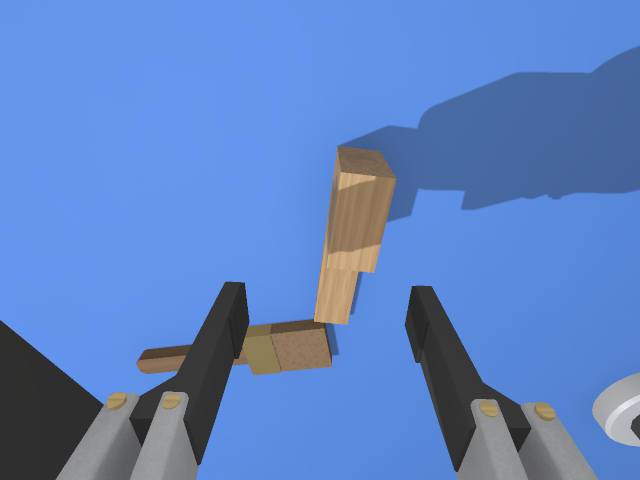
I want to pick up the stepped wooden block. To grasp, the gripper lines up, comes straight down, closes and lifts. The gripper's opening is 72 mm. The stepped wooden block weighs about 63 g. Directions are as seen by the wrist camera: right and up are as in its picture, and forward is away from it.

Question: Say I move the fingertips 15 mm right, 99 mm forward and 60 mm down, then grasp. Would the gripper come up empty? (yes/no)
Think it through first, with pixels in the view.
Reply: Open fingertips: [296, 356] and [392, 359]
Their height above the table: 35 mm
Way in: clear.
Between the pads: nothing. They close 24 mm short of it.
Answer: yes
